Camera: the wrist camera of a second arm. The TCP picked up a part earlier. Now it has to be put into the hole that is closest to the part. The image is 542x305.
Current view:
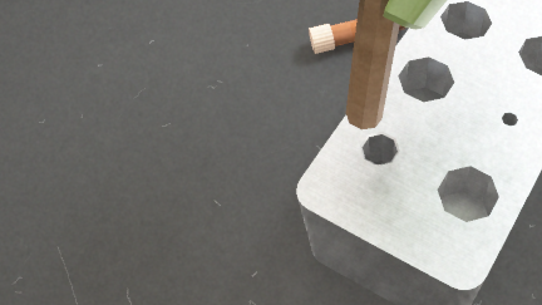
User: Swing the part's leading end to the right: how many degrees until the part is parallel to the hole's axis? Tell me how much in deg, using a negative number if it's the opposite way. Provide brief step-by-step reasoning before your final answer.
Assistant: Leading end at (363, 116)
30 mm back along its center line: (376, 31)
If it were straight, that would be at (362, 46)
The difference has a component of 14.7 px to the right
At about 4.34 px/mm, that's 14.7 / 4.34 = 3.4 mm
Its back end leans asin(3.4 / 30) = 7° that way, so its leading end points to the left
Answer: +7
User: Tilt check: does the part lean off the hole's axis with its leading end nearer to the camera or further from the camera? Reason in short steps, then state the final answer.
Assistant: If it were straight, the part would be seen about 32° from end-on
It's seen about 42° from end-on
Its back end leans 42 - 32 = 10° further from the camera, so its leading end points nearer to the camera
Answer: Nearer
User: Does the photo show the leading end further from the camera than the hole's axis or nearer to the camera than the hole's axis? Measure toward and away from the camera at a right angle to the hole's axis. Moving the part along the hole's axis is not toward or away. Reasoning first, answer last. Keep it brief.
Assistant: Leading end at (363, 116), hole at (379, 148)
Gap along the axis ≈ 16.1 mm
Pushed straight in, it lands at (364, 146)
Its miss has a component of 2.3 px further from the camera
Scale that way ≈ 3.0 px/mm
Offset = 2.3 / 3.0 = 0.8 mm
Answer: Further
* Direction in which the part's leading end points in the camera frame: [-0.14, 0.57, 0.81]
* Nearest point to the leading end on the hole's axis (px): (380, 118)
